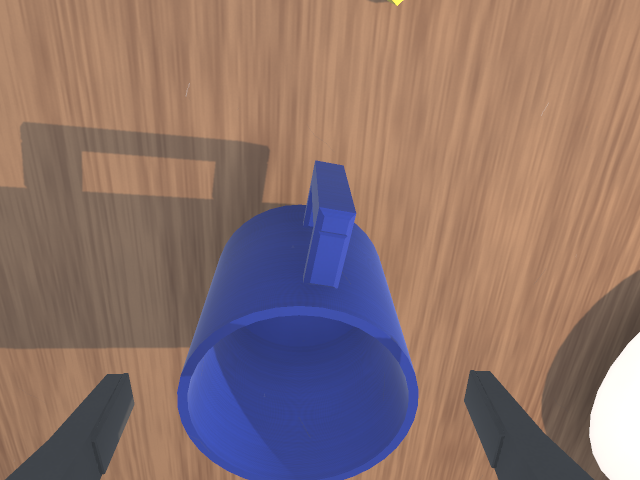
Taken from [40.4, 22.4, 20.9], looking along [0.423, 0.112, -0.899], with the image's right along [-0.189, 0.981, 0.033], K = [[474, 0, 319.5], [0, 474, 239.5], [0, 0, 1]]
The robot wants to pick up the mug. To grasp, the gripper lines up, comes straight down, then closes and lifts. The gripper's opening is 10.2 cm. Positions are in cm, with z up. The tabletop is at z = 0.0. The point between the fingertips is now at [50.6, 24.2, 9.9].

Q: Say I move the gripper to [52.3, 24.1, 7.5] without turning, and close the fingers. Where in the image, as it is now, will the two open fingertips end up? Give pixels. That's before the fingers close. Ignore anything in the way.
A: [149, 375] and [428, 373]

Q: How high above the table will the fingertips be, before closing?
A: 7.5 cm

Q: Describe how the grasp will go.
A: It's held firmly, and lifts cleanly.
